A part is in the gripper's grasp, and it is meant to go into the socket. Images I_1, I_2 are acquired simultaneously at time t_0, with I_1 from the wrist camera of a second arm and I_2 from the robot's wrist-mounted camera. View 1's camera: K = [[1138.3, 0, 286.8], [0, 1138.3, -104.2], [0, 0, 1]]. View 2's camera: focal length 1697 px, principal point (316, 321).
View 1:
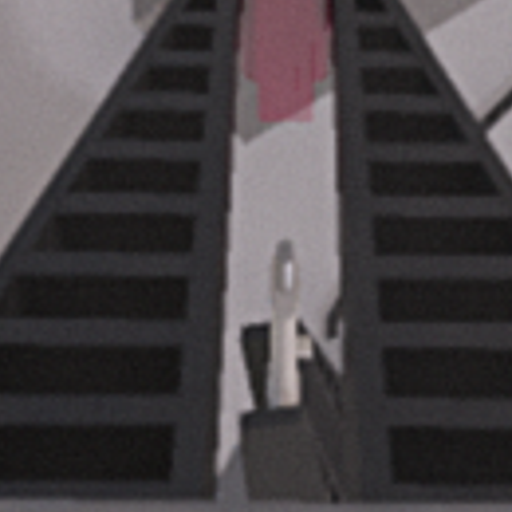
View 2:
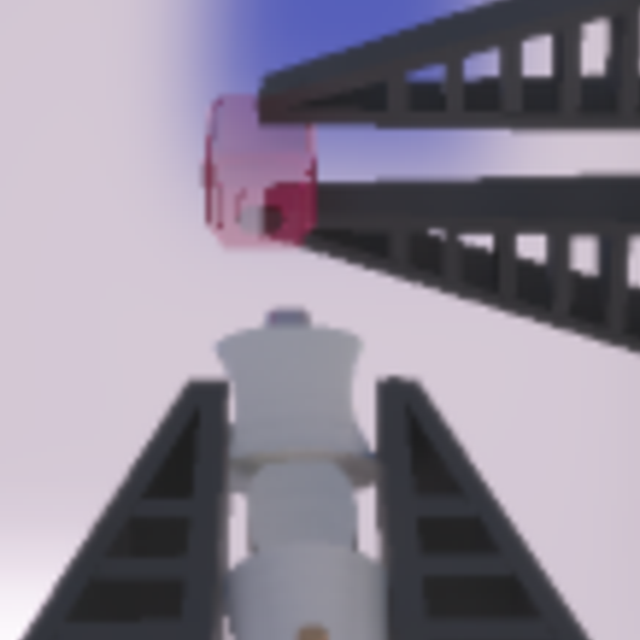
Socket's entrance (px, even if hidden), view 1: (284, 97)
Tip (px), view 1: (285, 250)
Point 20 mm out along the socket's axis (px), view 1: (283, 229)
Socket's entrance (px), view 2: (260, 219)
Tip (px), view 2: (287, 319)
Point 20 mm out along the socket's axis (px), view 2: (258, 312)
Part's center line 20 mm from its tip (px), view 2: (296, 442)
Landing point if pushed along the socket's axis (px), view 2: (285, 220)
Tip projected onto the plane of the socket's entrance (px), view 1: (286, 112)

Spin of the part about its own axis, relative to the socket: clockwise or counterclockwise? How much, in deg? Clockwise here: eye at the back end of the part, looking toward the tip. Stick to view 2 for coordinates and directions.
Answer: Hard to tell from this view: somewhere between 23° clockwise and 10° counterclockwise. I'd look again from closer, or from another side.

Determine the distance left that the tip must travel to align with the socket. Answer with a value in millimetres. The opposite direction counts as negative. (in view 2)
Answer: 2

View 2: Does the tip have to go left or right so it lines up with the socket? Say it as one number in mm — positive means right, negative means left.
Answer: -2

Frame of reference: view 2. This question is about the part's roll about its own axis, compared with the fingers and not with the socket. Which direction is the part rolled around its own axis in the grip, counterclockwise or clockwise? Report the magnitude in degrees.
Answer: Unclear from this view: probably between 6° clockwise and 27° counterclockwise. I'd look again from closer, or from another side.
